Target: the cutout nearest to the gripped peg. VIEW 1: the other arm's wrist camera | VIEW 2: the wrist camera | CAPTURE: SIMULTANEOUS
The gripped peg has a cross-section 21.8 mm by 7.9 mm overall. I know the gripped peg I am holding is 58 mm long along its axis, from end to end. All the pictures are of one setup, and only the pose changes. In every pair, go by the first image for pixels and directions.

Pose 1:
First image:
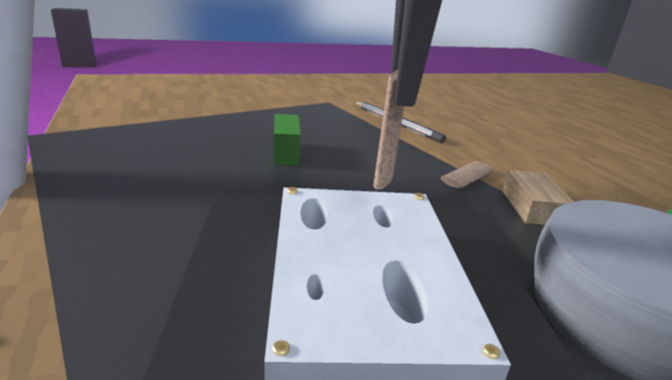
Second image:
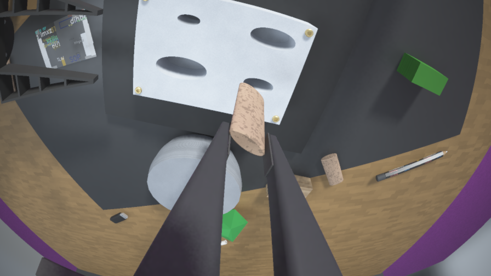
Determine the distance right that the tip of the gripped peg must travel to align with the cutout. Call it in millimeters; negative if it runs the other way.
3

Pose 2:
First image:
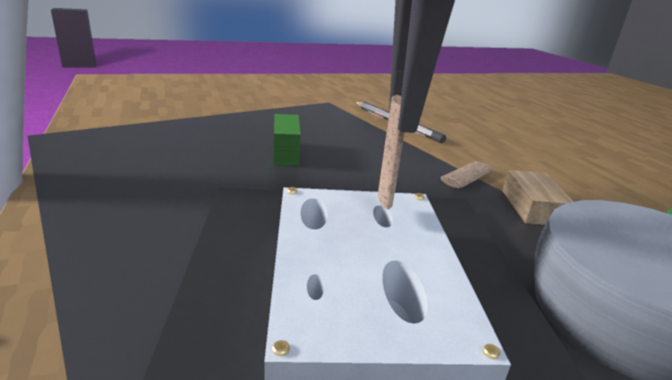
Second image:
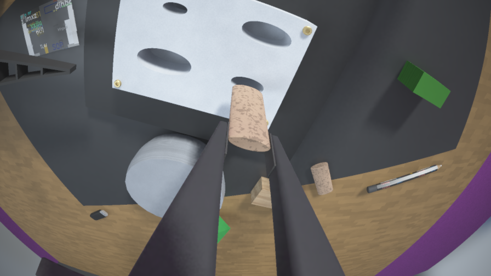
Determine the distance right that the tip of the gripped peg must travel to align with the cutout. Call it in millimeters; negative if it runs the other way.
0

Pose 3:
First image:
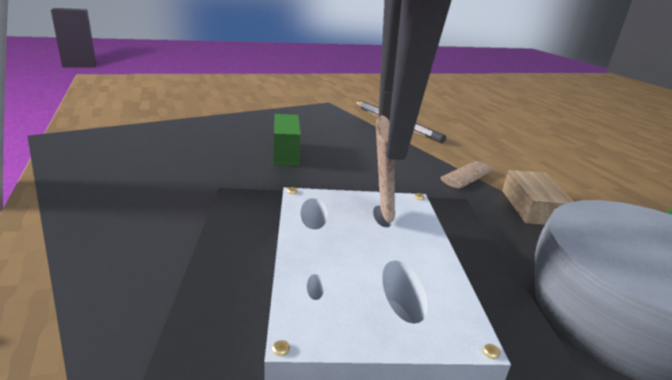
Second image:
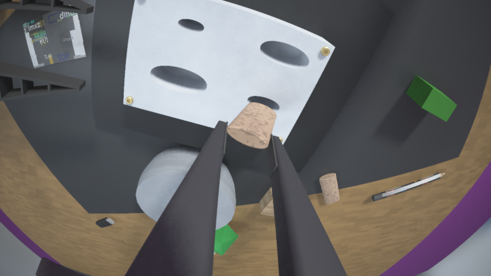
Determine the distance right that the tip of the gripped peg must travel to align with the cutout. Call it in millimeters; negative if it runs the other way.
-2

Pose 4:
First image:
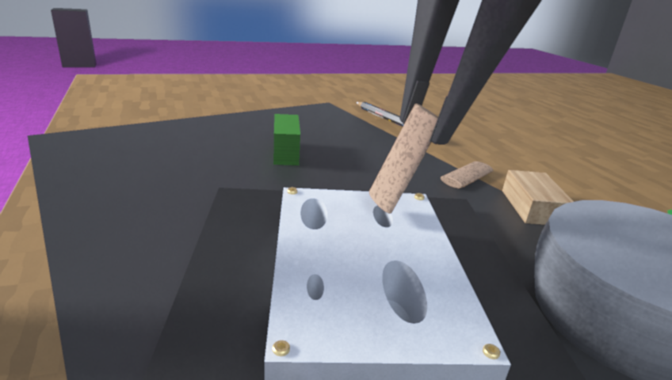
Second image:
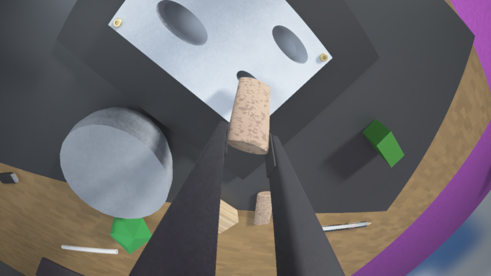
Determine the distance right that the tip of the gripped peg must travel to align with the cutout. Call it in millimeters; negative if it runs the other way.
3

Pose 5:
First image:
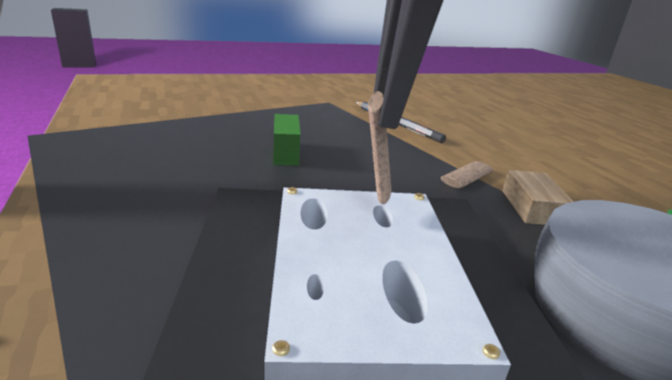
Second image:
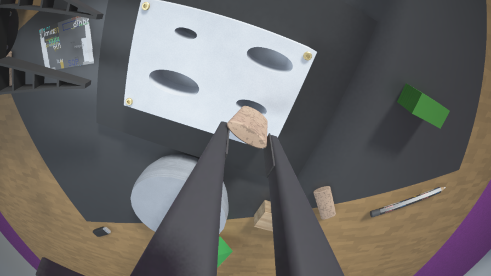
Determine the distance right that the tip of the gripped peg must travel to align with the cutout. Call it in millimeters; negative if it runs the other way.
1

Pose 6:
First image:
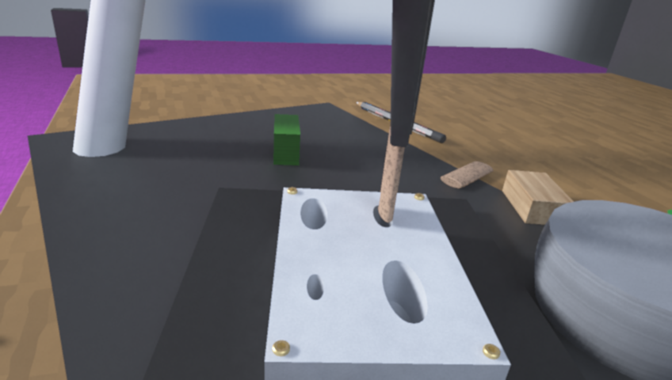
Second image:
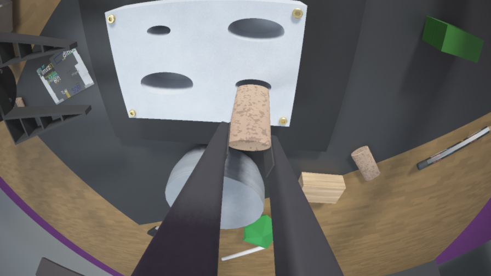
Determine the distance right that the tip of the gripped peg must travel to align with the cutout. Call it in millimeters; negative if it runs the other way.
-1
